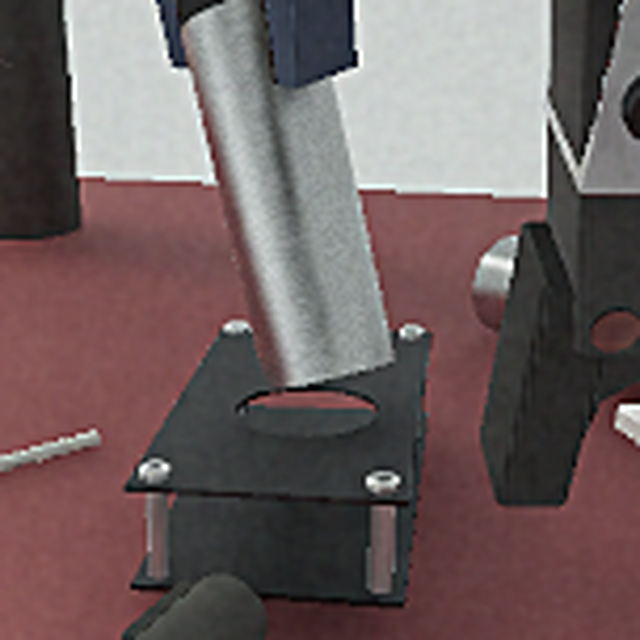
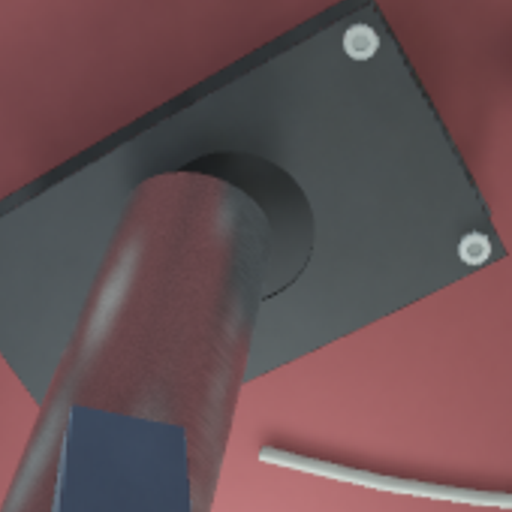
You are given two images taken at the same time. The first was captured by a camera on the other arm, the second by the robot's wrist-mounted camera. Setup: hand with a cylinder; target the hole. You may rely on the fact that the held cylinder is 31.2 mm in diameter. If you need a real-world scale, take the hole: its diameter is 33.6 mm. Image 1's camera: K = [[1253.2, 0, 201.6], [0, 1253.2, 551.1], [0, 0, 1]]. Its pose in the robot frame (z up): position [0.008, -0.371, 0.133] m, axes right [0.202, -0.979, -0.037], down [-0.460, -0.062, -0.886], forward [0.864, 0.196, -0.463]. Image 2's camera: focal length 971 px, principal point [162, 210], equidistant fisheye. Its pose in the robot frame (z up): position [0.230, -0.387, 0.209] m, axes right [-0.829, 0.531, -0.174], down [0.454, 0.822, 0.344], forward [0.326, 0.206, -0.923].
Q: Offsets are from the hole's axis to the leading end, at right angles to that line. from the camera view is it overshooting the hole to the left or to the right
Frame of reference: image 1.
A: to the right

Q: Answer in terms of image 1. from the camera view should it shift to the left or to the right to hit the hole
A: to the left

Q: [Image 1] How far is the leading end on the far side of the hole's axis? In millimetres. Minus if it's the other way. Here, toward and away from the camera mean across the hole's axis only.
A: 4.2

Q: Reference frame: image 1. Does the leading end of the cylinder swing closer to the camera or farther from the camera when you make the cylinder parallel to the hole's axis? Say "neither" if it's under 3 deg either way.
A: farther

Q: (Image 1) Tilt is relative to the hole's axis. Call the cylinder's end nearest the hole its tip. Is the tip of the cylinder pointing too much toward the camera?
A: Yes

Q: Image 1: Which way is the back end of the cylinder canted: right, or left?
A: It's canted left.
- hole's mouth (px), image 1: [306, 409]
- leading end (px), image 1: [330, 375]
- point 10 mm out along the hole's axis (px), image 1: [306, 369]
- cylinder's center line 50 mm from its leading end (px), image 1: [281, 162]
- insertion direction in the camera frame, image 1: [0.04, 0.89, 0.46]
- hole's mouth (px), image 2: [232, 230]
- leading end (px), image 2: [195, 233]
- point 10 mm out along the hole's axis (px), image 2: [227, 248]
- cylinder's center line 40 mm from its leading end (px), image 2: [145, 391]
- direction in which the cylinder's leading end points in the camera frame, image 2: [0.24, -0.65, 0.72]
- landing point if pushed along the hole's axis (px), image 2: [200, 221]
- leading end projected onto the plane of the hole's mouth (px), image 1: [329, 403]

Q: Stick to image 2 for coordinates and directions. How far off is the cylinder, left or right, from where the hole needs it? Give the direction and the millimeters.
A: 6.8 mm left

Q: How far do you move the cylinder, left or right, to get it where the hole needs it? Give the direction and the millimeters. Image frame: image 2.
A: 6.8 mm right
